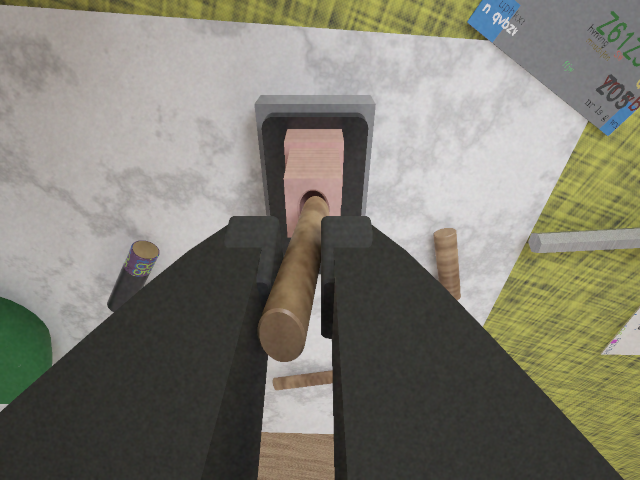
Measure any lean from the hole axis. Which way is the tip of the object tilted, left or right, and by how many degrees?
Right, 6 degrees
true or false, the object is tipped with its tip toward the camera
false
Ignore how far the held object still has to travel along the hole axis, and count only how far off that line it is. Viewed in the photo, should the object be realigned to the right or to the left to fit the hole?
Left
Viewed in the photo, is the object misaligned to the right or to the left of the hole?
Right
